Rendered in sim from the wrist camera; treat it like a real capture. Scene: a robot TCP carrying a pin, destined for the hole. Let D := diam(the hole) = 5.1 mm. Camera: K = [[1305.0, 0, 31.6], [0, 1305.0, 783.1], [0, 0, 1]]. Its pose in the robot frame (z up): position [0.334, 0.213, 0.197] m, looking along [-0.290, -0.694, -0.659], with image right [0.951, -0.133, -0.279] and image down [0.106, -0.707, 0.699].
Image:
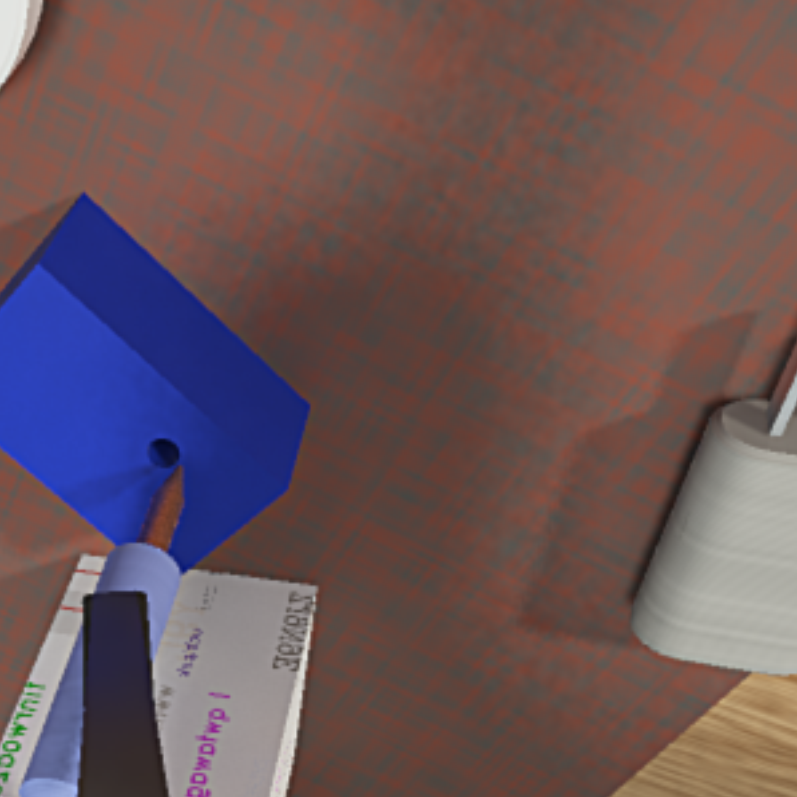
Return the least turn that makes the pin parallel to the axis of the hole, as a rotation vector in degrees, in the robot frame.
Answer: [-11, 3, 0]

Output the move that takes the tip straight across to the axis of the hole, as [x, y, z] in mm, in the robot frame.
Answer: [-3.2, 0.4, 0.0]

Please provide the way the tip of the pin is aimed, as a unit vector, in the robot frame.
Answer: [0.06, 0.19, -0.98]

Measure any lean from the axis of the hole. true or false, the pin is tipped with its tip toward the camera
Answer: true

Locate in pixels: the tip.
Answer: [180, 466]

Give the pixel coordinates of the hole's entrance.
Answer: [163, 453]

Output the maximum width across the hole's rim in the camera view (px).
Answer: 33 px

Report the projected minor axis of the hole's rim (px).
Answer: 29 px

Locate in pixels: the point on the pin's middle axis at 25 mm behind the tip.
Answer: [136, 589]

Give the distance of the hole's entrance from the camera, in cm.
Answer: 20.6 cm

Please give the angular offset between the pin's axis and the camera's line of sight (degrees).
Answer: 45°

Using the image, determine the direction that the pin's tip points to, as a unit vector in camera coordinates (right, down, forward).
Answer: [0.30, -0.81, 0.50]

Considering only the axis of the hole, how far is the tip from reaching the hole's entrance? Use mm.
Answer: 3.0 mm

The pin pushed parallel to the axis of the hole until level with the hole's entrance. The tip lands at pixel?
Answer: [184, 456]

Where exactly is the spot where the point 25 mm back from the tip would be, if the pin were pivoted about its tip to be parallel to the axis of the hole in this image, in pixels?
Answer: [143, 564]
